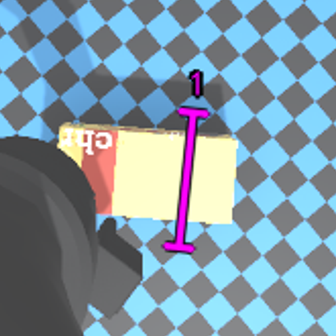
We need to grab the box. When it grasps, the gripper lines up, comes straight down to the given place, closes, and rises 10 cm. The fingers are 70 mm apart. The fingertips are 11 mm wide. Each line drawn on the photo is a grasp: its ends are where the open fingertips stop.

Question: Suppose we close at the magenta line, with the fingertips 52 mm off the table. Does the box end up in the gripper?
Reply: No.
